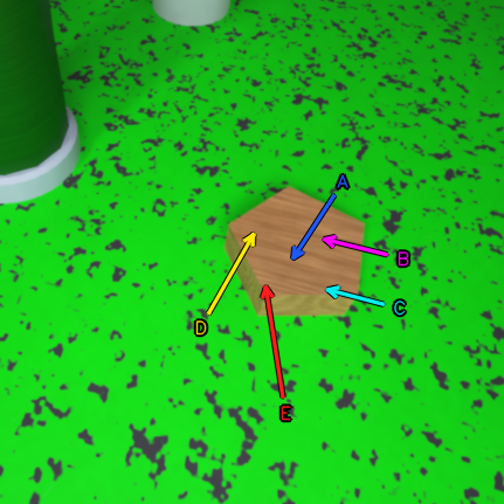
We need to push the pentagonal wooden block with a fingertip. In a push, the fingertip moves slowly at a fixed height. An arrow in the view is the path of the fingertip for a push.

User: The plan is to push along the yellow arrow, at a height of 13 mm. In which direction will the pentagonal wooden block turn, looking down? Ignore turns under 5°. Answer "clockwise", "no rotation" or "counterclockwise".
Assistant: clockwise
